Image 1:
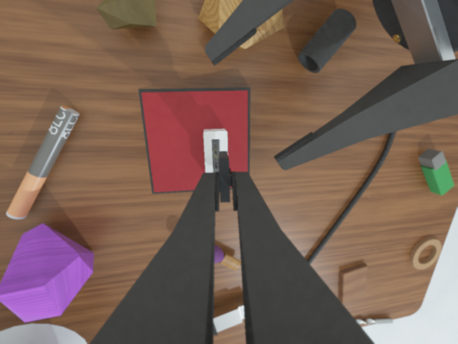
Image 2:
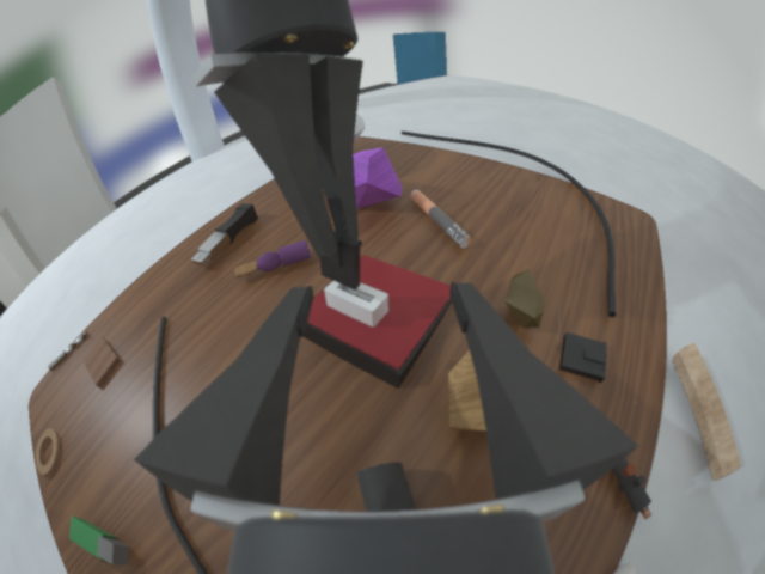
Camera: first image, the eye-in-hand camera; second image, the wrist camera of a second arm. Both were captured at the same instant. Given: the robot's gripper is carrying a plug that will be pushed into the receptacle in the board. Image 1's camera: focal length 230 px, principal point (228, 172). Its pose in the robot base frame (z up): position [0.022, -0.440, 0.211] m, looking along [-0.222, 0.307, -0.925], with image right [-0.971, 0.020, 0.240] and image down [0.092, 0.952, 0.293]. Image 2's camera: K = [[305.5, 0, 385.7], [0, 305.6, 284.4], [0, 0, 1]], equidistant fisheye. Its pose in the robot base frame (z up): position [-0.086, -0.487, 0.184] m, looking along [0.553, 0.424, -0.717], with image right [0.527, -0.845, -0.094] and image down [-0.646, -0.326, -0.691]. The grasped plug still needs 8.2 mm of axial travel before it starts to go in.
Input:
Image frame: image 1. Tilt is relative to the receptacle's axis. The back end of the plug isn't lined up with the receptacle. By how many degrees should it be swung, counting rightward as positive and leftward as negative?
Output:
+3°
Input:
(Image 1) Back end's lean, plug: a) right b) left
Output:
b
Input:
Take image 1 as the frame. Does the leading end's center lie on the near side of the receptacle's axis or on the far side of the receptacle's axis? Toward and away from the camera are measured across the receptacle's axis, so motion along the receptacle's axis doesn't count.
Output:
far side
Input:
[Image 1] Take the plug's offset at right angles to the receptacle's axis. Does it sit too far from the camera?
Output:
Yes.
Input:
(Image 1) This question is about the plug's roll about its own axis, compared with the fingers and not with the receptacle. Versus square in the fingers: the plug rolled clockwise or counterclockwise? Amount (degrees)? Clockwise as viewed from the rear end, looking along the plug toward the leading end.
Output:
0 degrees
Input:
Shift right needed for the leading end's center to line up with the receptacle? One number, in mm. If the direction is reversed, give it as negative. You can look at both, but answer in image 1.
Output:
-3
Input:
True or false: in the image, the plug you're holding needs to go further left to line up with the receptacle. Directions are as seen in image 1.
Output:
True
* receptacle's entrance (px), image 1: (216, 156)
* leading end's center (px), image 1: (223, 168)
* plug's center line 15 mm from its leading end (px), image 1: (224, 174)
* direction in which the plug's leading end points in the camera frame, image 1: [-0.04, -0.27, 0.96]
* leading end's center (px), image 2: (340, 280)
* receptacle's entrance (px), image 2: (355, 291)
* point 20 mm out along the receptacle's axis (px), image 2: (352, 262)
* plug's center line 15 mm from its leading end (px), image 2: (339, 257)
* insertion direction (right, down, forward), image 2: [0.02, 0.77, 0.63]
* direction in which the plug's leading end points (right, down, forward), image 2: [-0.05, 0.79, 0.61]
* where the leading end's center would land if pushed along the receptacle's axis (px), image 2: (342, 292)
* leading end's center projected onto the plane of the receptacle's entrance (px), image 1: (222, 164)
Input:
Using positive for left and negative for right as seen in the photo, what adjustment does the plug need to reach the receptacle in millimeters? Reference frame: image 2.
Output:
-7 mm
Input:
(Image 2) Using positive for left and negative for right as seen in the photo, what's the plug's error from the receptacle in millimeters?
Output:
+7 mm
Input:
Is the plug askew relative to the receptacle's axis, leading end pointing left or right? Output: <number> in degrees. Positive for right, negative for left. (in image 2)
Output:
-4
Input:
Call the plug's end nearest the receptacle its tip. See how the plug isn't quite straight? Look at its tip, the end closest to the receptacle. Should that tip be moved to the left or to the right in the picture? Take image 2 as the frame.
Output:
Right
